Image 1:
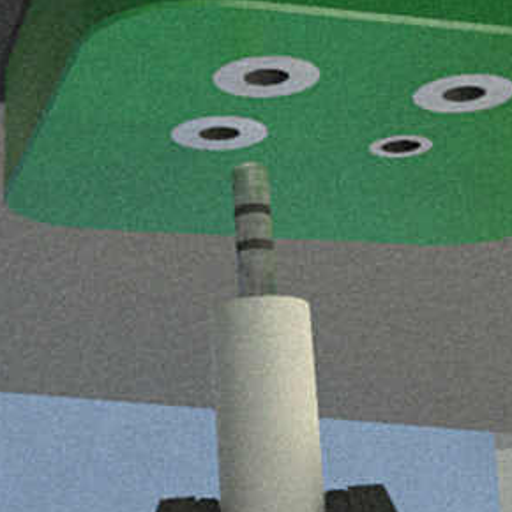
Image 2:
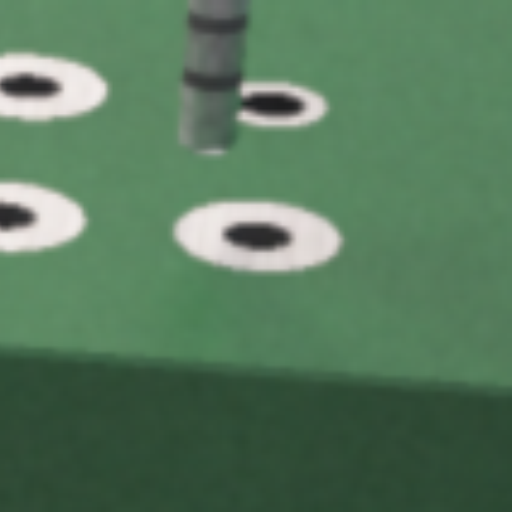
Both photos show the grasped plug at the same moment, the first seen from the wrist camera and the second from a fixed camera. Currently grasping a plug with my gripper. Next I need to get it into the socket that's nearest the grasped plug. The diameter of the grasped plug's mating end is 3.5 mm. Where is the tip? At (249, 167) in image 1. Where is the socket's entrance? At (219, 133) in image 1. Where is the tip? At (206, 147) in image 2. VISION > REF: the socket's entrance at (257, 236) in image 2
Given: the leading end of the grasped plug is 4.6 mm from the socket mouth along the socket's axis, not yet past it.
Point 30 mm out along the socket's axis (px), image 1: (229, 437)
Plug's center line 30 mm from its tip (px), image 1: (270, 482)
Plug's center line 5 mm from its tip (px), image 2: (213, 67)
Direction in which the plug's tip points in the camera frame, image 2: [0.03, 0.84, 0.53]
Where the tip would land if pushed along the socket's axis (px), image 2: (199, 219)
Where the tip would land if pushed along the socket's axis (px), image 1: (247, 122)
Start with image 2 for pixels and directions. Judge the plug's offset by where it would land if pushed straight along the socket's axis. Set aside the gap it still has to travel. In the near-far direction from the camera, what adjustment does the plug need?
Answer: Move it nearer the camera.
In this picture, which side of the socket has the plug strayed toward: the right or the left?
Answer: It has strayed toward the left.
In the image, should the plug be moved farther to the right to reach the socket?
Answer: Yes
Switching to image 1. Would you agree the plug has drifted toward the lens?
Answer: Yes
